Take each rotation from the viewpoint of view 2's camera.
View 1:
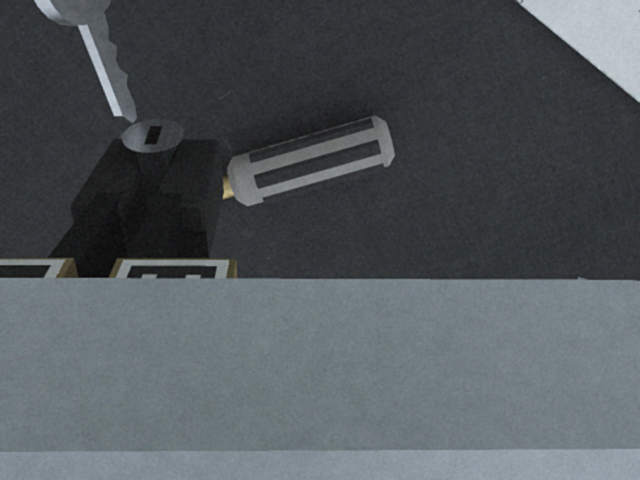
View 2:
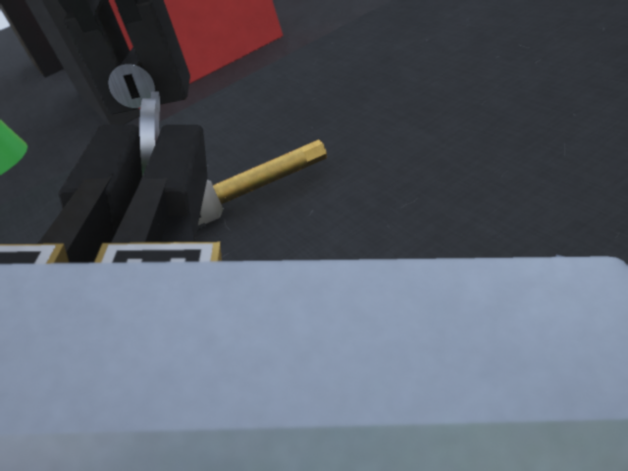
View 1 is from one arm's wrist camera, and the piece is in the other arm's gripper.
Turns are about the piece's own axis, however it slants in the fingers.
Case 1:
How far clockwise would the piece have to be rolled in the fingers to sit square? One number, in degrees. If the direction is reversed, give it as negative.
-4
